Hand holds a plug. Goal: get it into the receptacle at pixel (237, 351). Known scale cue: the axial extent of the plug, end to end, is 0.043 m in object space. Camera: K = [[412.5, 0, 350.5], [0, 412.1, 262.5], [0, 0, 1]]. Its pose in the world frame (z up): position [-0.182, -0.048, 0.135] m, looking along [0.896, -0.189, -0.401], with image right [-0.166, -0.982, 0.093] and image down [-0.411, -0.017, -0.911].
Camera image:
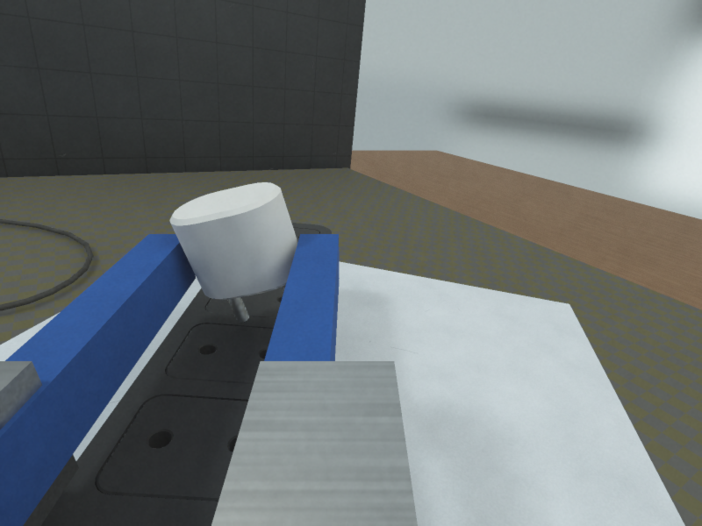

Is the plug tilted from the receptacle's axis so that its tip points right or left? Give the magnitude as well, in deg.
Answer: right, 19°

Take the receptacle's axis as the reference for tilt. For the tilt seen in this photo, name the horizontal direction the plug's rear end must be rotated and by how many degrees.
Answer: Right, 19°

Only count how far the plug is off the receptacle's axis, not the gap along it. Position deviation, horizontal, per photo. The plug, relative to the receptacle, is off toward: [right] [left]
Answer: Right

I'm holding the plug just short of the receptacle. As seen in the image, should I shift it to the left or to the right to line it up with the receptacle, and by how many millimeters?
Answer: To the left, 10.4 mm

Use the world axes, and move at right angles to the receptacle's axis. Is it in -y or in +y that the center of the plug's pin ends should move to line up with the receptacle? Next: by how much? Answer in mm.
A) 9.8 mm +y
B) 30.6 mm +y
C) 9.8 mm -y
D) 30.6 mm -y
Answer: A

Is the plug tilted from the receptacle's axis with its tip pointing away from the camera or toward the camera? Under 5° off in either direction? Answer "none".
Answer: none

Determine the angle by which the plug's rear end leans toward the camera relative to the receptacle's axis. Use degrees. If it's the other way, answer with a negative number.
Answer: 1

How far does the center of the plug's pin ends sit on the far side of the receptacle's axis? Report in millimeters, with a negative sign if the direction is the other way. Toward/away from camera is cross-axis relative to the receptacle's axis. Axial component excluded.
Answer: 12.7

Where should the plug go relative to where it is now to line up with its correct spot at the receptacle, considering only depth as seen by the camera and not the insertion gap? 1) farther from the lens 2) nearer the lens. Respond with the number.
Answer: 2

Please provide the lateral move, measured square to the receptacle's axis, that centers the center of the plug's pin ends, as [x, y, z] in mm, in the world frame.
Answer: [-13.1, 9.8, 0.0]

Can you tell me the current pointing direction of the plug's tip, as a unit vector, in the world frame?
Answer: [0.04, -0.32, -0.95]

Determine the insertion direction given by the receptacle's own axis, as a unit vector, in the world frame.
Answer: [0.00, 0.00, -1.00]

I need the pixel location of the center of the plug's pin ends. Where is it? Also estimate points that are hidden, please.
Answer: [269, 314]

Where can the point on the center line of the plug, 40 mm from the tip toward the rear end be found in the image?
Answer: [227, 209]

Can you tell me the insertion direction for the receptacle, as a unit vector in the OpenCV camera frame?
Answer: [-0.09, 0.91, 0.40]

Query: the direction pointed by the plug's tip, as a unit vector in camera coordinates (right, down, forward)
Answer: [0.22, 0.85, 0.47]

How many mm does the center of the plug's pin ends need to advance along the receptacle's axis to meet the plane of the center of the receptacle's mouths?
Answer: 5.4 mm

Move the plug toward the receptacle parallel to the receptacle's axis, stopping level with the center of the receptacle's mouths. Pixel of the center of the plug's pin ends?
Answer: [269, 327]
